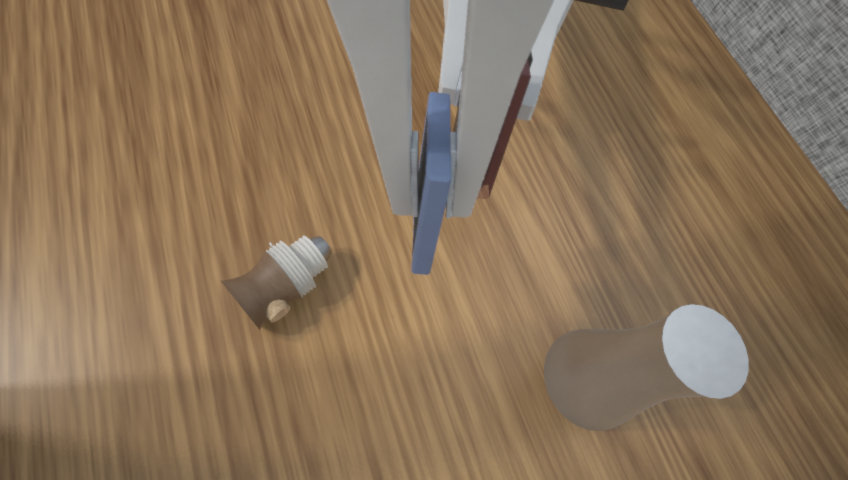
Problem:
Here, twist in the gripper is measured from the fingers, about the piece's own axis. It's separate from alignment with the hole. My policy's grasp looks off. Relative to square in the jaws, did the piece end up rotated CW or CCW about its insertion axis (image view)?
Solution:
CW
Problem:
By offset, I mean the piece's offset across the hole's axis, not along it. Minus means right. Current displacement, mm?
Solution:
20 mm
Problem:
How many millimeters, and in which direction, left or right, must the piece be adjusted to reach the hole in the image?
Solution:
20 mm, right
